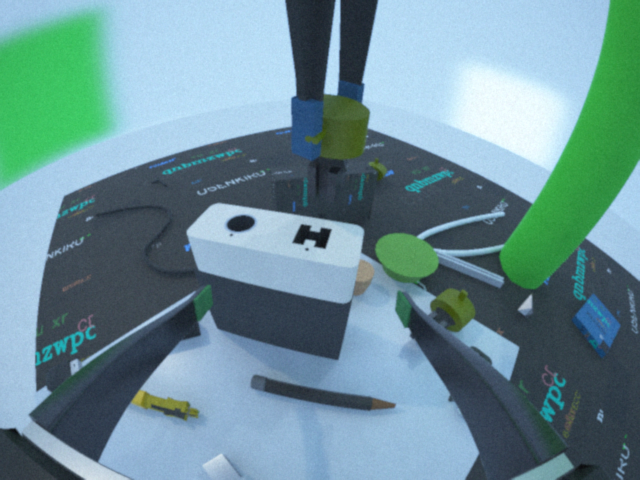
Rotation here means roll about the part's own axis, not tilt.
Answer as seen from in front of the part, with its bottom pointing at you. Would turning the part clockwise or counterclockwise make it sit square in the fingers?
Counterclockwise
